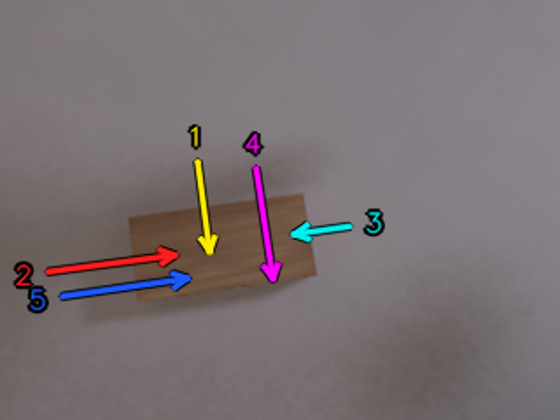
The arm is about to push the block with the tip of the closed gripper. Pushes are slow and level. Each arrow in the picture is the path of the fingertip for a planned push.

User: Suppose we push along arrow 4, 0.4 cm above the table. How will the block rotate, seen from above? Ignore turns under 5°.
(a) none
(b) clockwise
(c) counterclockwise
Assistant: b
